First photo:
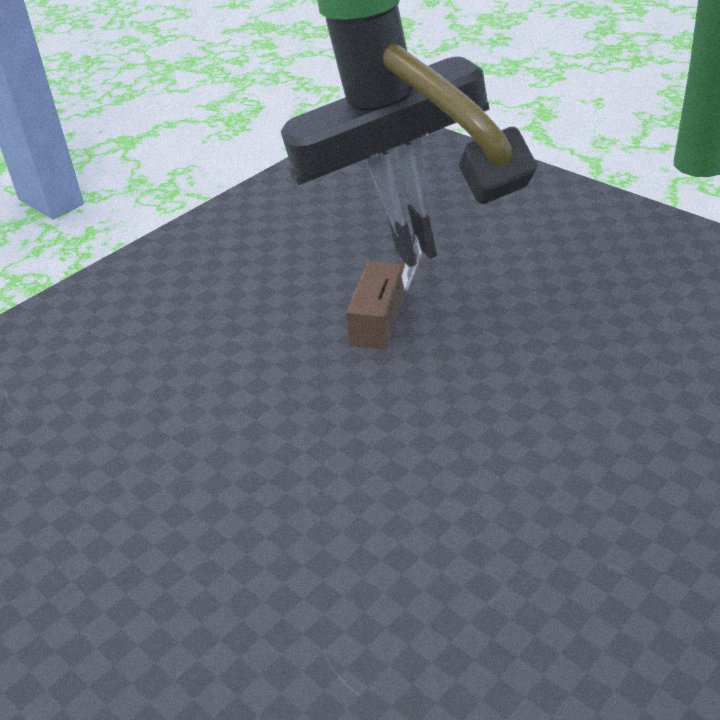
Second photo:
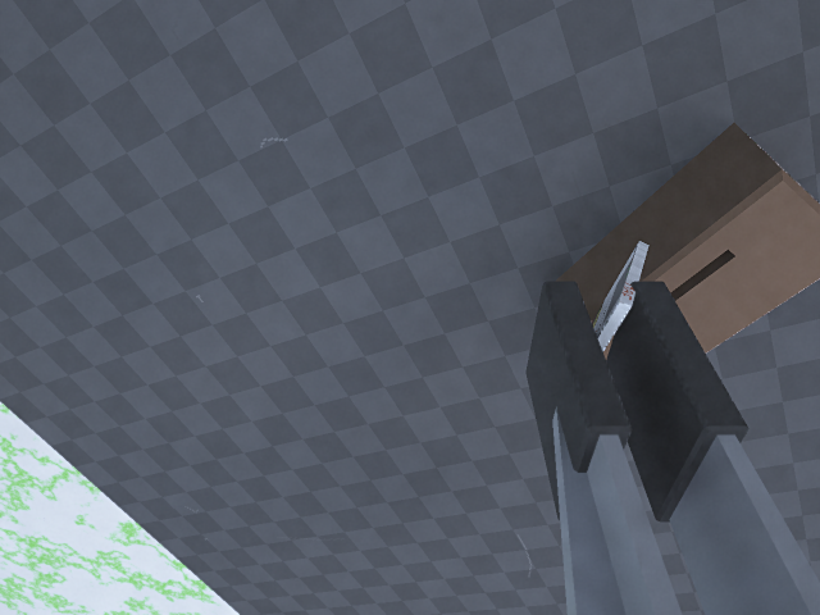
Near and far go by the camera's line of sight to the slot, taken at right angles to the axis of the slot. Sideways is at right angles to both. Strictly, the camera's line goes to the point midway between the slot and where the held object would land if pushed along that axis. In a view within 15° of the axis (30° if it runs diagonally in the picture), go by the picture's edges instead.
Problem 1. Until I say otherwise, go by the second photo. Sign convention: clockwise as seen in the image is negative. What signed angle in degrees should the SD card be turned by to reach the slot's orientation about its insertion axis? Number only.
-20
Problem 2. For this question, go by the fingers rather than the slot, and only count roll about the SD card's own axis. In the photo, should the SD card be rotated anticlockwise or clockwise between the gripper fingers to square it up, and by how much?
It should be rotated 18° anticlockwise between the fingers.
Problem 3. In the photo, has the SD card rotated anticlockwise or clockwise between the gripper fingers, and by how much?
It has rotated 18° clockwise between the fingers.
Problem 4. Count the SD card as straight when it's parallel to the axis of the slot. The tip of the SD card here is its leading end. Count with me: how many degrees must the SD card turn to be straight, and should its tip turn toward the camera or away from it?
16 degrees, toward the camera.
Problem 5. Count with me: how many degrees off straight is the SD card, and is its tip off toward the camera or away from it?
16 degrees, away from the camera.
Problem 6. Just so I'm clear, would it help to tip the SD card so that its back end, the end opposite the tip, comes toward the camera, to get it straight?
No
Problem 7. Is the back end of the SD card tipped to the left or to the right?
left
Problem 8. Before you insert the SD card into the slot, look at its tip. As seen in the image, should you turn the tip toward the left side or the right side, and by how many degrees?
The left side, 11 degrees
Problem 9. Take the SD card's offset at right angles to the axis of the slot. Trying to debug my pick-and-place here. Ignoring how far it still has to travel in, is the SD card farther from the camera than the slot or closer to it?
Closer
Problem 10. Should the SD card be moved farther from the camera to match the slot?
Yes
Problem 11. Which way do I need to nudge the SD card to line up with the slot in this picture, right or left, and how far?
Right, 12.8 mm
